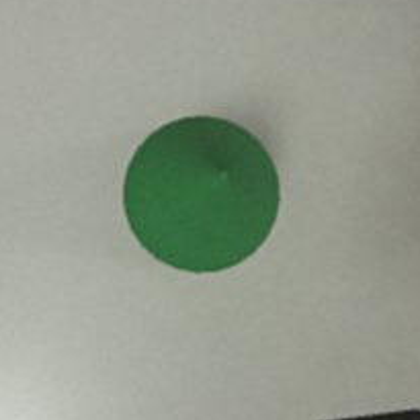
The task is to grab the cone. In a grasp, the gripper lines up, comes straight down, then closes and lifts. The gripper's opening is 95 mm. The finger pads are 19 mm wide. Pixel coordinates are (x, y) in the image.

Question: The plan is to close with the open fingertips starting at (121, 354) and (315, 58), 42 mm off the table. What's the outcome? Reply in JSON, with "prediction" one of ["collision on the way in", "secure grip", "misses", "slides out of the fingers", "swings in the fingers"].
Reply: {"prediction": "secure grip"}
